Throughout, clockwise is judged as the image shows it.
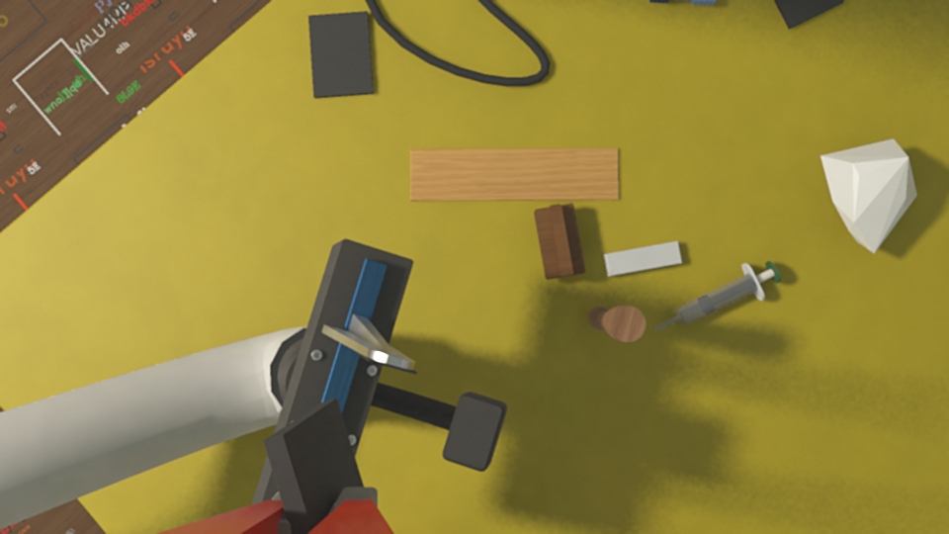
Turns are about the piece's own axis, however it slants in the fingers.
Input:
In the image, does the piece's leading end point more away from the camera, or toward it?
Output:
away

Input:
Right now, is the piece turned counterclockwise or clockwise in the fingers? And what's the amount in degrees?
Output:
18° counterclockwise

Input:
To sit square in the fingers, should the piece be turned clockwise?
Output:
yes
